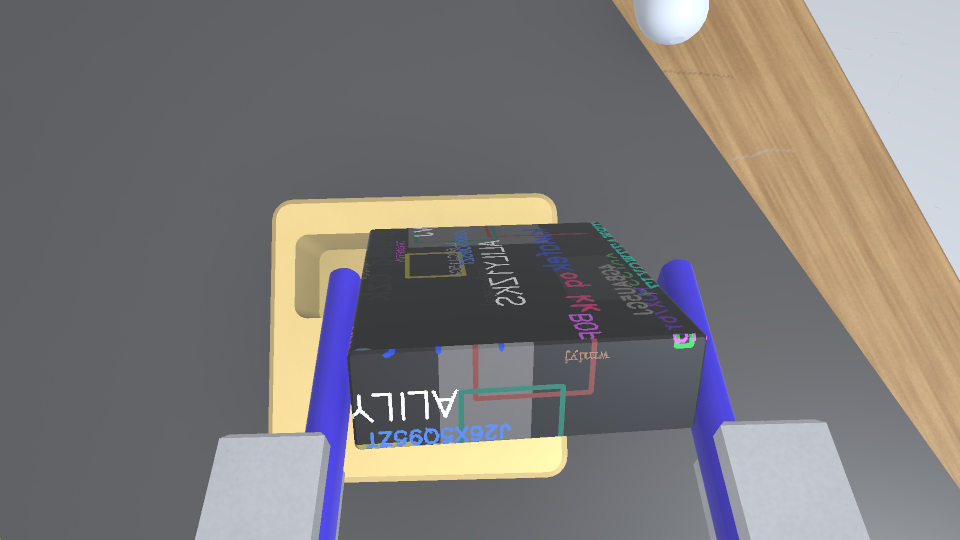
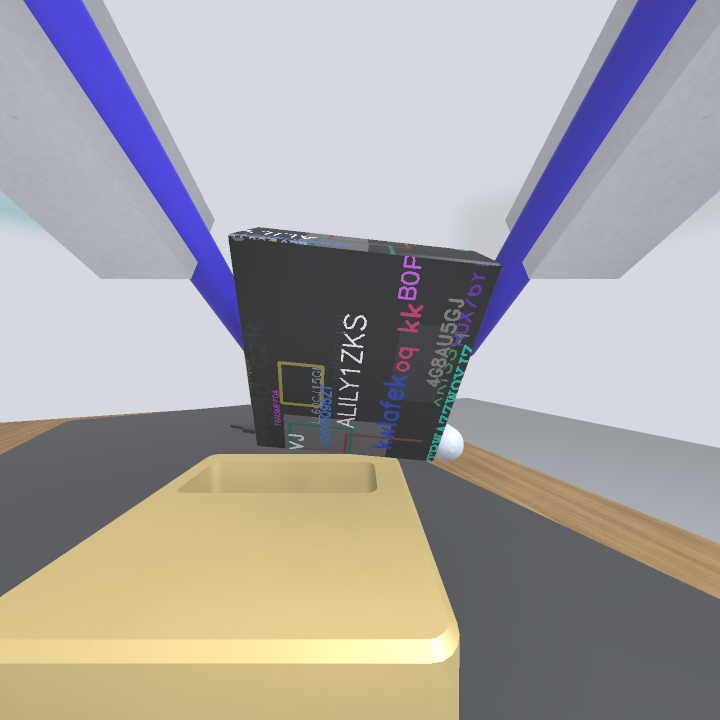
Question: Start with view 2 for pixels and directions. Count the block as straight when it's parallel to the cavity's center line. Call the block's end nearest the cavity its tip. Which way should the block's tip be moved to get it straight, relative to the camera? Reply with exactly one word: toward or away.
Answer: toward

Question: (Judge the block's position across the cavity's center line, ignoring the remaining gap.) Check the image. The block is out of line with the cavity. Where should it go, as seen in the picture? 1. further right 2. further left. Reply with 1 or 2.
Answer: 2

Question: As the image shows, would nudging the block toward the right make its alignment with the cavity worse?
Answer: Yes

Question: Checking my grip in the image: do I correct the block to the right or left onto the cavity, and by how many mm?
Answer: Left, 20.4 mm
